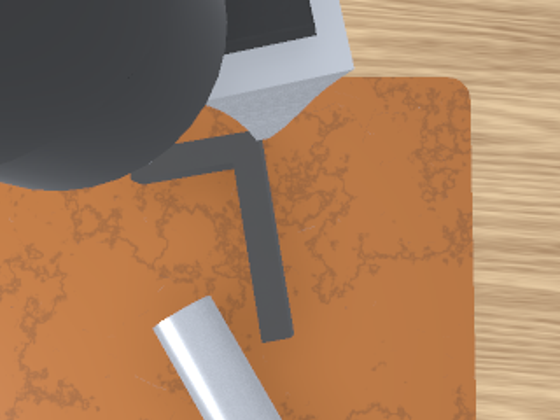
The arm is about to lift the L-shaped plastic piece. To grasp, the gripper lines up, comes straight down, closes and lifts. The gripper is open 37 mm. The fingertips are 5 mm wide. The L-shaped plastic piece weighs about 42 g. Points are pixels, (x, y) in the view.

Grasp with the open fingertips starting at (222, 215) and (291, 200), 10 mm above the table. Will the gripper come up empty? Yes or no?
No
